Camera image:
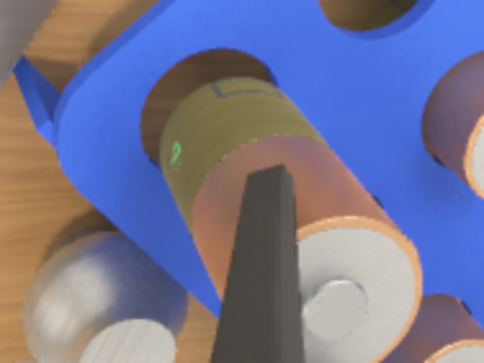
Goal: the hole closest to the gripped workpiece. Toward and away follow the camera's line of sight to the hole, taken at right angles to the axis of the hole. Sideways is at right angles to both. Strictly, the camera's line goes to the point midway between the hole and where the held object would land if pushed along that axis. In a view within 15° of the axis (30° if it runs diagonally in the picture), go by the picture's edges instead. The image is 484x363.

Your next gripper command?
Tilt the gripped workpiece's rear end 2° right and 5° farther from the camera, pivoting on its tip. Then guide it straight in.
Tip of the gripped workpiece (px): (232, 145)
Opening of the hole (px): (212, 117)
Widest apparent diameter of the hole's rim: 150 px
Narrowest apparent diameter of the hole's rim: 126 px
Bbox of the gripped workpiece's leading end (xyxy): [159, 76, 302, 211]
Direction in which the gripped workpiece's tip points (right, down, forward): [-0.28, -0.36, 0.89]
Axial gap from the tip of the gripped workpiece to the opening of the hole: 10.8 mm
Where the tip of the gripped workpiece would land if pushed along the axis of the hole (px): (212, 118)
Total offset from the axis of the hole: 0.2 mm
